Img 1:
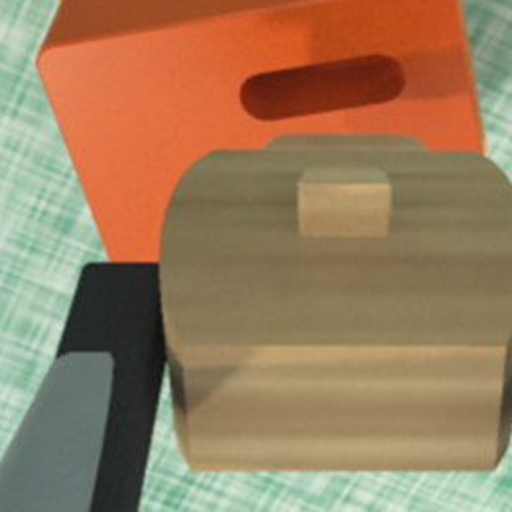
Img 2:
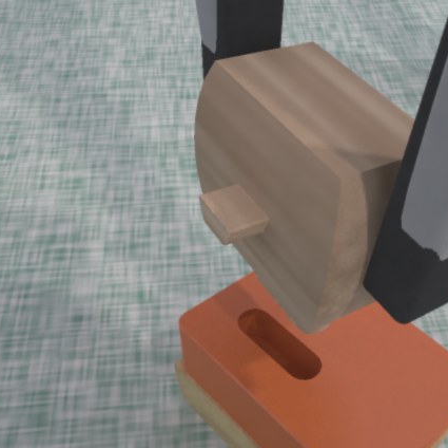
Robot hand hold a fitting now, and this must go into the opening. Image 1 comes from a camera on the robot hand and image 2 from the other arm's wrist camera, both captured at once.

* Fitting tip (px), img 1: [345, 156]
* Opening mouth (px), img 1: [322, 88]
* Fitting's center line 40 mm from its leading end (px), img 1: [343, 379]
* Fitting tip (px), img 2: [290, 296]
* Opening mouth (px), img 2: [278, 342]
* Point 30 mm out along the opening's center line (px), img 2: [293, 247]
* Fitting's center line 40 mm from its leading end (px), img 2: [320, 127]
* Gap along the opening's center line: 10.7 mm
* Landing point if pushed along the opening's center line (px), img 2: [285, 326]
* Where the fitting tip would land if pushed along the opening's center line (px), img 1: [345, 112]
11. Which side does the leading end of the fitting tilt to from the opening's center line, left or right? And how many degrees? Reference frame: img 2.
0°
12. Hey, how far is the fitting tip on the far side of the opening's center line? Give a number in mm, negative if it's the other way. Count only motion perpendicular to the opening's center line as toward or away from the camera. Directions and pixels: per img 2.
5.5
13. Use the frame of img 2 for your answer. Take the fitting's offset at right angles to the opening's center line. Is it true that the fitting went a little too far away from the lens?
Yes
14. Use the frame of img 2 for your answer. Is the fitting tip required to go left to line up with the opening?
Yes
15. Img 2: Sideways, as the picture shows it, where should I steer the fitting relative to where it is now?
Further left
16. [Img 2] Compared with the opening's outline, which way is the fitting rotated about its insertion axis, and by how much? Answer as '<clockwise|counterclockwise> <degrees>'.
clockwise 11
